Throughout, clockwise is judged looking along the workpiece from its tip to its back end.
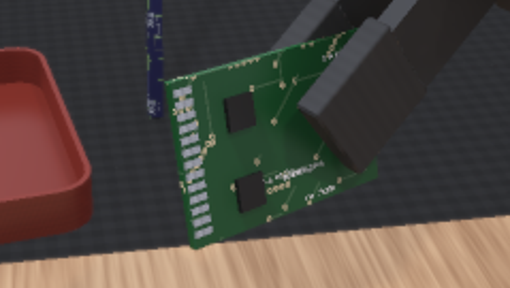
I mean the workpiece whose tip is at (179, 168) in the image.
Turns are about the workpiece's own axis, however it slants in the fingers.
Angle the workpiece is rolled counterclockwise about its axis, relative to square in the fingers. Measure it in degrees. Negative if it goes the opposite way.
19
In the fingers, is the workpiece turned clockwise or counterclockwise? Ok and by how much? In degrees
Counterclockwise, 19 deg
